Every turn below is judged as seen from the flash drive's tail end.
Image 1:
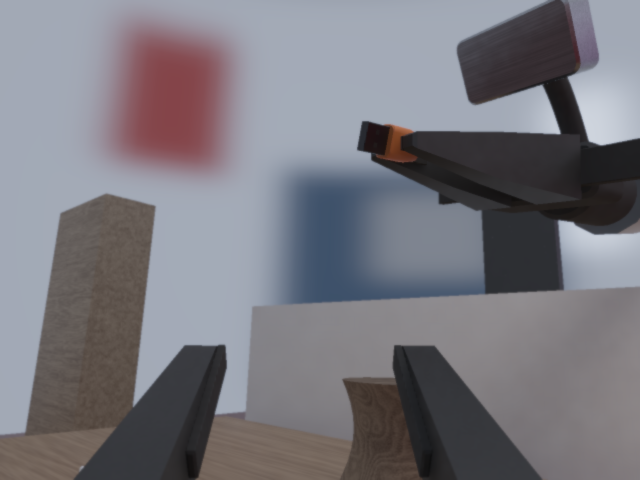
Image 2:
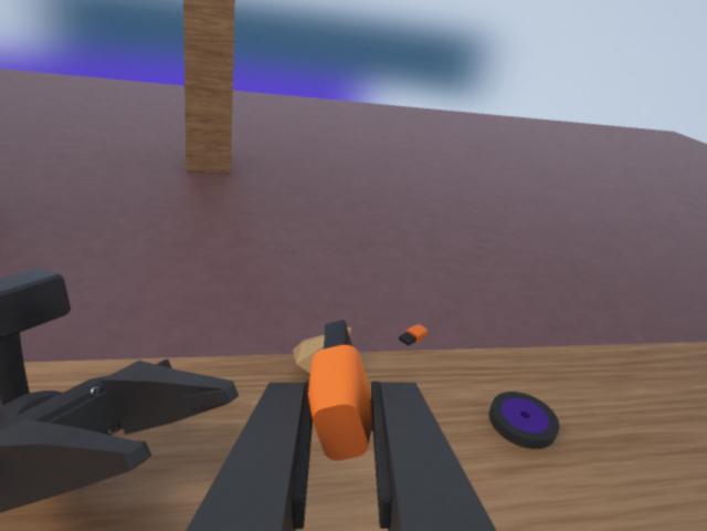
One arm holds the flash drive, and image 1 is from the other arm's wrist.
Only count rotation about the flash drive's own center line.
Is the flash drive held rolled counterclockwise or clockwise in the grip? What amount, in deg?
counterclockwise, 15 degrees
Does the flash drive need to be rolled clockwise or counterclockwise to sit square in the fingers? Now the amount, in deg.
clockwise, 15 degrees
